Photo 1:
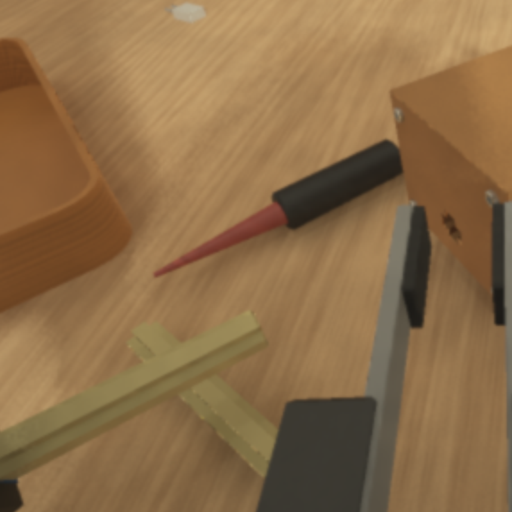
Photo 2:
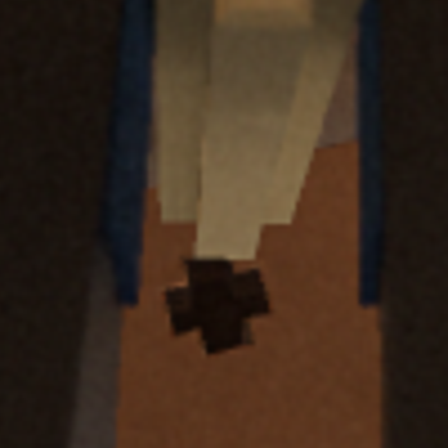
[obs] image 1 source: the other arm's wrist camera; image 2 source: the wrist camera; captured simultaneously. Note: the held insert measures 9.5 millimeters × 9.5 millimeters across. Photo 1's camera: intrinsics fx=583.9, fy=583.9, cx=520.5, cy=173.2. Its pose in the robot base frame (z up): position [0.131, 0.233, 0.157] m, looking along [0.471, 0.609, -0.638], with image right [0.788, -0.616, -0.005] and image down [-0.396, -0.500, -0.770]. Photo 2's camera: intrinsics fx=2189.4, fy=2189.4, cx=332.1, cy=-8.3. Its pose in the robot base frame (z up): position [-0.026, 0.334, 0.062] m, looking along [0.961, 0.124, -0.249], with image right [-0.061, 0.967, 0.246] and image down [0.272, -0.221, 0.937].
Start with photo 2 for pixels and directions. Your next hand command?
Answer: Turn the held insert 14 degrees counterclockwise, as seen from its back end. Then guide it straight in.
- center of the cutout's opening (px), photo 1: [451, 228]
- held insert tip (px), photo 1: [260, 327]
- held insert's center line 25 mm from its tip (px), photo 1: [152, 382]
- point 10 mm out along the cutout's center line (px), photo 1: [422, 243]
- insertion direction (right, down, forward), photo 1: [0.79, -0.40, 0.47]
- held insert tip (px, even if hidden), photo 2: [225, 196]
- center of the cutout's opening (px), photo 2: [217, 300]
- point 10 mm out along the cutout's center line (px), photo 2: [218, 286]
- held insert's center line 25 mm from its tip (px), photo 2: [235, 125]
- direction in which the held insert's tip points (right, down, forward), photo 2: [-0.07, 0.27, 0.96]
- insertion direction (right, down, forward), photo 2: [-0.06, 0.27, 0.96]
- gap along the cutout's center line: 56.7 mm
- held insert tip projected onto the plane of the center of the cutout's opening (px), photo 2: [217, 300]
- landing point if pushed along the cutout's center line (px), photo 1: [451, 228]
